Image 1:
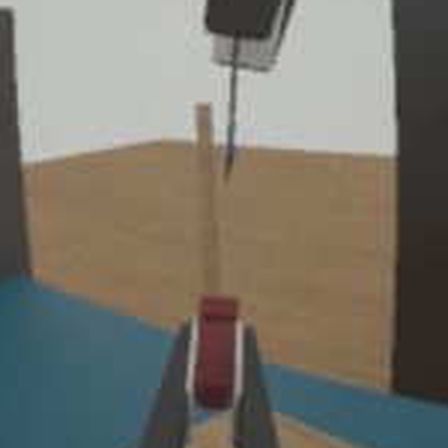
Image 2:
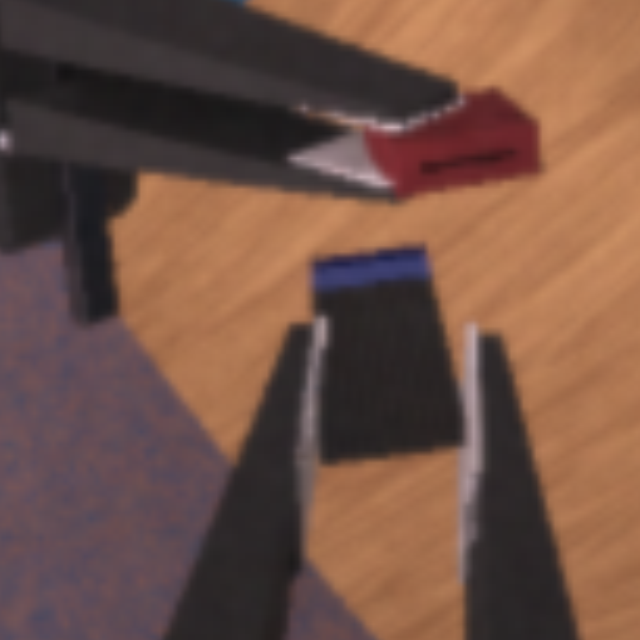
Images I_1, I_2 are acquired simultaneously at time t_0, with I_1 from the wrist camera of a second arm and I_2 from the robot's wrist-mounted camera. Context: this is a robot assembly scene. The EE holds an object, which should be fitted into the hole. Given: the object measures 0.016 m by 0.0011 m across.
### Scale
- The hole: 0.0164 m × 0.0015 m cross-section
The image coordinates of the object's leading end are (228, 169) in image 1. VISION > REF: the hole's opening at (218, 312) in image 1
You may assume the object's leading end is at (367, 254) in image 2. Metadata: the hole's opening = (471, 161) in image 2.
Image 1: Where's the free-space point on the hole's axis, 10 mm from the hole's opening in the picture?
(220, 277)

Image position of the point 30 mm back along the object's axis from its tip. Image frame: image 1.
(234, 63)

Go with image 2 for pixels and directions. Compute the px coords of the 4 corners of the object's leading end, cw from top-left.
(309, 258), (424, 243), (425, 250), (310, 265)

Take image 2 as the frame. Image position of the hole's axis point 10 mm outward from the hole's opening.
(491, 181)

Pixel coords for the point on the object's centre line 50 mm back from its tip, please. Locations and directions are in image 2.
(394, 442)

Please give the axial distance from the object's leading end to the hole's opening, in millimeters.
29 mm

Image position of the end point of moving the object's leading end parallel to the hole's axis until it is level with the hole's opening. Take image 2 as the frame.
(323, 185)

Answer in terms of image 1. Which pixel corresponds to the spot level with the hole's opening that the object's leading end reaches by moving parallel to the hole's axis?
(222, 277)

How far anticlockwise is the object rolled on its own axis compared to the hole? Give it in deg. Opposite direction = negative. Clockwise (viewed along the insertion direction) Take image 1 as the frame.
+4

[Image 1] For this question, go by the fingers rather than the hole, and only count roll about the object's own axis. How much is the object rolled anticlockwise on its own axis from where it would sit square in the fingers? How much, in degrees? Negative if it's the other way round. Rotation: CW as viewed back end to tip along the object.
+10

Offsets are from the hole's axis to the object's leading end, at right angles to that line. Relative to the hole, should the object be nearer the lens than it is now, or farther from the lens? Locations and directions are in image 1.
Farther

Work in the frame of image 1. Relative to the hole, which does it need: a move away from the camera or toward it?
away

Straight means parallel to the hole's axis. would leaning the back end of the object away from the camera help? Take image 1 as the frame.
yes

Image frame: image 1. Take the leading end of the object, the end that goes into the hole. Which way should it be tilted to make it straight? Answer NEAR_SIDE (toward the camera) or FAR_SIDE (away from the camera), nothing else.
NEAR_SIDE

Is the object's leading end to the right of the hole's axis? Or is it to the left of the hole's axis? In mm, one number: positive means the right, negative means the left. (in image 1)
+1

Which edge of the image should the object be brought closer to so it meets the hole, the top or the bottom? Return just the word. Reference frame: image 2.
top

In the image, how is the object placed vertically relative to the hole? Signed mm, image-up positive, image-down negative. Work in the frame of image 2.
-2 mm
